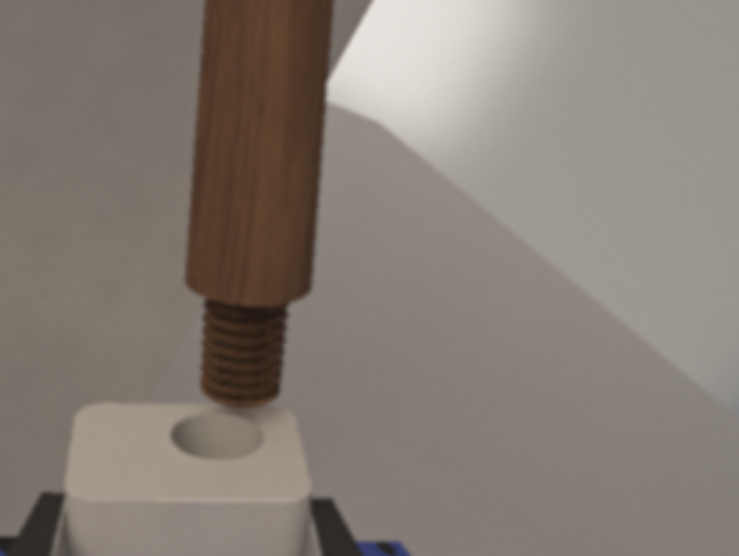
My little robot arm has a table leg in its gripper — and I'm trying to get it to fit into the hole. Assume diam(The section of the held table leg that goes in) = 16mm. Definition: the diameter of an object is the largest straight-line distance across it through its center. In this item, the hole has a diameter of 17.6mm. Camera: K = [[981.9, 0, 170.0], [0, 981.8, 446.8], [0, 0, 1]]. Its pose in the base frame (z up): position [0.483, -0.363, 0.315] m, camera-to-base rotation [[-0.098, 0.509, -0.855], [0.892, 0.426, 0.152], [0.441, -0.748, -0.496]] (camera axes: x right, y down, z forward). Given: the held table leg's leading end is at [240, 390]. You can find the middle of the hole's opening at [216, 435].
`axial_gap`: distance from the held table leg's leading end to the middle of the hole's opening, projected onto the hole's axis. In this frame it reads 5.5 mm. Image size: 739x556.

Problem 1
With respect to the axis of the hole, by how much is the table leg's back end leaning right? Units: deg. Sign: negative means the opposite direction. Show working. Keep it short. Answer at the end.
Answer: Tip at [240, 390]
50 mm back along its center line: [260, 122]
If it were straight, that would be at [256, 123]
The difference has a component of 4.0 px right
At about 6.02 px/mm, that's 4.0 / 6.02 = 0.7 mm
Its back end leans asin(0.7 / 50) = 1° that way, so its tip points left
So: 1

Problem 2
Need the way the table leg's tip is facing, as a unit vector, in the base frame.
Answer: [0.01, 0.42, -0.91]

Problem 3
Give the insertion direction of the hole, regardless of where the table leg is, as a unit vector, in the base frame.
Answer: [0.00, 0.43, -0.90]

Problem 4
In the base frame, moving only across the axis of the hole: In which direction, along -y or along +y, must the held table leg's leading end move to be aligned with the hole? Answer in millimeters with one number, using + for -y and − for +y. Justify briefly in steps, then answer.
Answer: Move right ≈ -3.9 mm, along [-0.02, 0.90, 0.43]
Move to the far side ≈ -8.4 mm, along [-1.00, -0.02, -0.01]
y: -3.9 × 0.9 + -8.4 × -0.02 = -3.3 mm
So: 3.3

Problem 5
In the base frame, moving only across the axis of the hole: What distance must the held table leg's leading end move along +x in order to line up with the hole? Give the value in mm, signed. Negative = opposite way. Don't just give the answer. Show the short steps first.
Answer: Move right ≈ -3.9 mm, along [-0.02, 0.90, 0.43]
Move to the far side ≈ -8.4 mm, along [-1.00, -0.02, -0.01]
x: -3.9 × -0.02 + -8.4 × -1.0 = 8.5 mm
So: 8.5

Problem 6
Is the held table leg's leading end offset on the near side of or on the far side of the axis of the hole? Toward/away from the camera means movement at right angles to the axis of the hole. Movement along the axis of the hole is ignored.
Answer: Far side

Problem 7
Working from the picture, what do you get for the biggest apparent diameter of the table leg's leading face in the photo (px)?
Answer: 75

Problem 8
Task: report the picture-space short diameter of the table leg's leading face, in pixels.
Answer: 34

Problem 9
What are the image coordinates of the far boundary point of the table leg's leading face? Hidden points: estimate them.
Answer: [240, 373]

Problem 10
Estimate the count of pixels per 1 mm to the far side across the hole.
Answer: 2.7

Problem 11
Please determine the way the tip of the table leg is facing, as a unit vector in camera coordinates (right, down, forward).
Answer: [-0.03, 0.86, 0.51]
